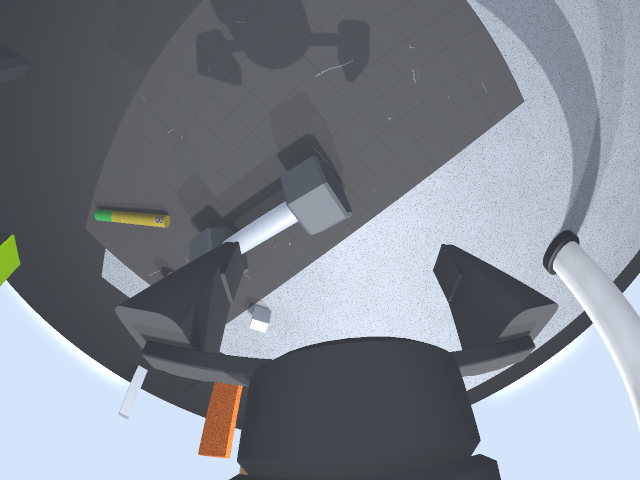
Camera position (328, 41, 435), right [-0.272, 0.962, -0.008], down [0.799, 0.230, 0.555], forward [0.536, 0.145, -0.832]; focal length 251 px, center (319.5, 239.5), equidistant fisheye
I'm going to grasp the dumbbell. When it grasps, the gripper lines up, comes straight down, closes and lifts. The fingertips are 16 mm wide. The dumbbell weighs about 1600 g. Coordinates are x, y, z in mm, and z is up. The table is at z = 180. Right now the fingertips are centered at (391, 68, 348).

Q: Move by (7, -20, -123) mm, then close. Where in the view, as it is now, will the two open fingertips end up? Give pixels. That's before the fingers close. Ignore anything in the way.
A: (257, 172) and (360, 172)

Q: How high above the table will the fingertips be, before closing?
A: 45 mm

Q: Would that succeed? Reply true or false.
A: false
